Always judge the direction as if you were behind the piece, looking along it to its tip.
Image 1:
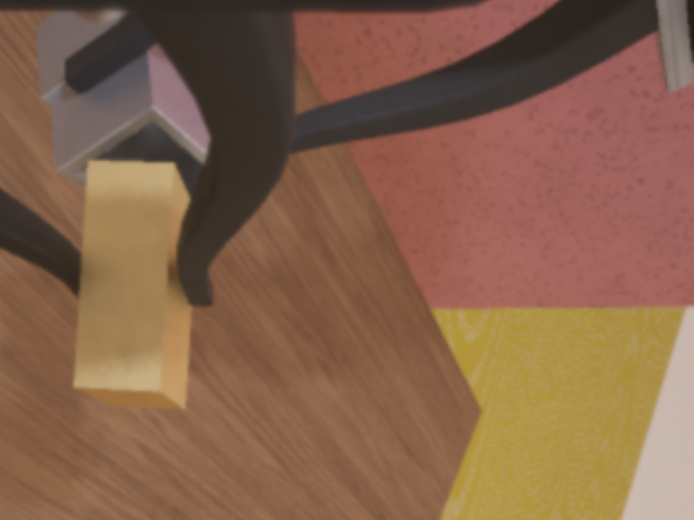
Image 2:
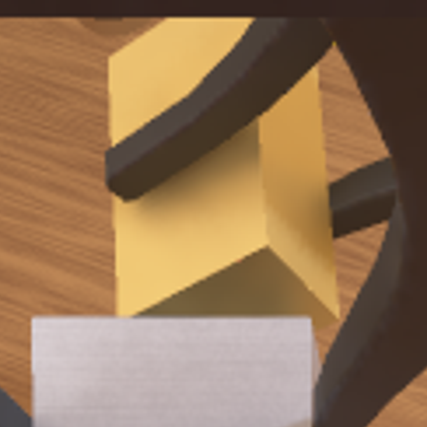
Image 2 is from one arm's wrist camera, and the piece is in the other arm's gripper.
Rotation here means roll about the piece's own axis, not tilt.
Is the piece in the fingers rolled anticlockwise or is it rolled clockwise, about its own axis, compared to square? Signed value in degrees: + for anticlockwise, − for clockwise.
4
